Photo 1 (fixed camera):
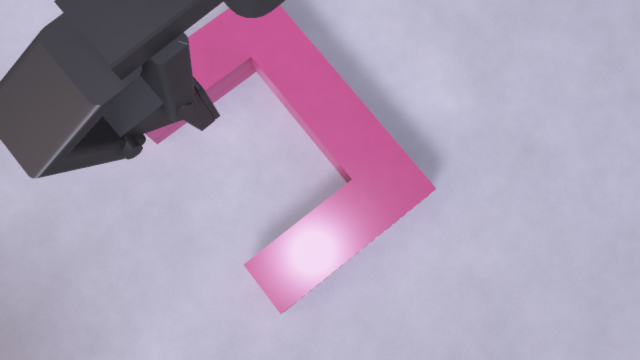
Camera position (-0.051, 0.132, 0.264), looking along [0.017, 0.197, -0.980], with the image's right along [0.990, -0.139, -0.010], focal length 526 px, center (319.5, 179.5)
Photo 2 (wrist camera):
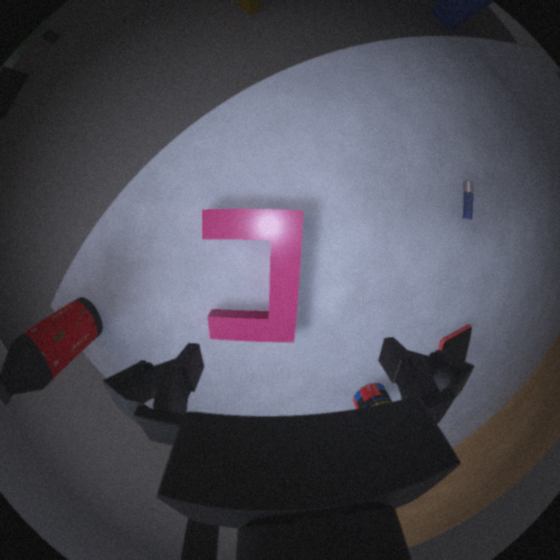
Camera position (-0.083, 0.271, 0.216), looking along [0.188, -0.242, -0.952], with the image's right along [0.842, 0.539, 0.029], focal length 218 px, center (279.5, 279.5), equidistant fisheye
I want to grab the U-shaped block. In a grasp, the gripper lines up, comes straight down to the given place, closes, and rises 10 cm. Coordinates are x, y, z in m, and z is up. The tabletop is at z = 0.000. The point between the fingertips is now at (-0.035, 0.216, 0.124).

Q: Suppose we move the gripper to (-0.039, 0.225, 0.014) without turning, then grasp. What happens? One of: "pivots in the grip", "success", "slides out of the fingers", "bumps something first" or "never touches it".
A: success

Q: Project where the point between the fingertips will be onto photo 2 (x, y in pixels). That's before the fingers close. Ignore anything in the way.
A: (286, 277)

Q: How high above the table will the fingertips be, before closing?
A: 0.014 m
